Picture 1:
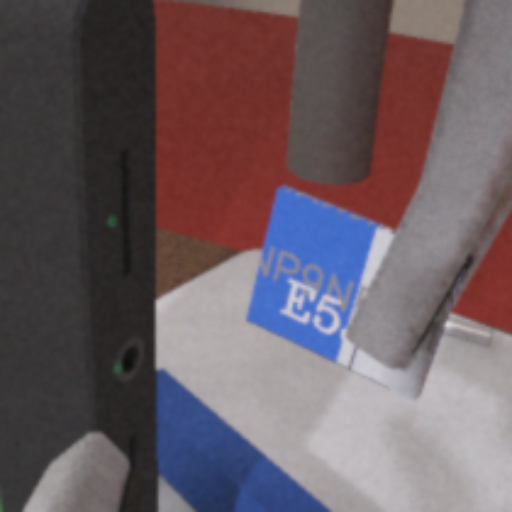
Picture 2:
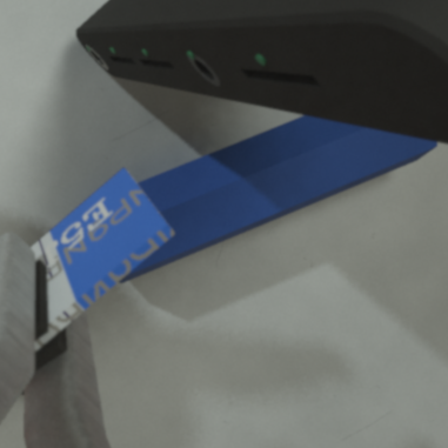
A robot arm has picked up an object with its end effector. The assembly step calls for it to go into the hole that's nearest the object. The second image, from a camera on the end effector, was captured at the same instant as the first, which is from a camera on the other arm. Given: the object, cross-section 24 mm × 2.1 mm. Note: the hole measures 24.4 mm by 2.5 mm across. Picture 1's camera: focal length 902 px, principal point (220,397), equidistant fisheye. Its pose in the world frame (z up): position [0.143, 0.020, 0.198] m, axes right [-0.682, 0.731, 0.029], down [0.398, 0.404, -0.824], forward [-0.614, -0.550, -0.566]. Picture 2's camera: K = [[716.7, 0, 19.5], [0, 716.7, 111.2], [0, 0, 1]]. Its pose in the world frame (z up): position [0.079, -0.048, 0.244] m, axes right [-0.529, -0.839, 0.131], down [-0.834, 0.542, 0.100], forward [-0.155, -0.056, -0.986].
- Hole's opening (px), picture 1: (126,213)
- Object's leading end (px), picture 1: (264,254)
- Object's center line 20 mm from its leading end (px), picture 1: (372,302)
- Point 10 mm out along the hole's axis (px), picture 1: (171,226)
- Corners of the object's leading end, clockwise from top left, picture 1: (277,187), (283,185), (251,316), (245,320)
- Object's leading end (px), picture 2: (147,196)
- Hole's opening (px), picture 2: (276,77)
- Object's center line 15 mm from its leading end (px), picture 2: (77,256)
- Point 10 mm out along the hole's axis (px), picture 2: (231,119)
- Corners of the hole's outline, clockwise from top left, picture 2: (239,68), (312,75), (322,88), (248,79)
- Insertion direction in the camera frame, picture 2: [0.74, -0.67, 0.03]
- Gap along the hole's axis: 28.6 mm
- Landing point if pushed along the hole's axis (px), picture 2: (276,77)
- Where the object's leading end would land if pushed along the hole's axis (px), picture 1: (126,213)
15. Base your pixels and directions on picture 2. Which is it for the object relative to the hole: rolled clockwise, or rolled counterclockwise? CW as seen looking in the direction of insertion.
Clockwise
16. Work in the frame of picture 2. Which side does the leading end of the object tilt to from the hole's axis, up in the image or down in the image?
Down
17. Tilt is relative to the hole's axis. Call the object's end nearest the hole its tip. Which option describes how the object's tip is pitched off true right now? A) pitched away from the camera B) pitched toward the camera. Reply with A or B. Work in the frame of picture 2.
B
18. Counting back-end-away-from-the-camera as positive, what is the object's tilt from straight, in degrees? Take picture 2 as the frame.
7 degrees
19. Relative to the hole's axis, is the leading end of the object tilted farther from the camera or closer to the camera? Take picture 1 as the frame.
Closer
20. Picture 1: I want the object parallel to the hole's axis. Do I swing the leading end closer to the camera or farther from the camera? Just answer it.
Farther
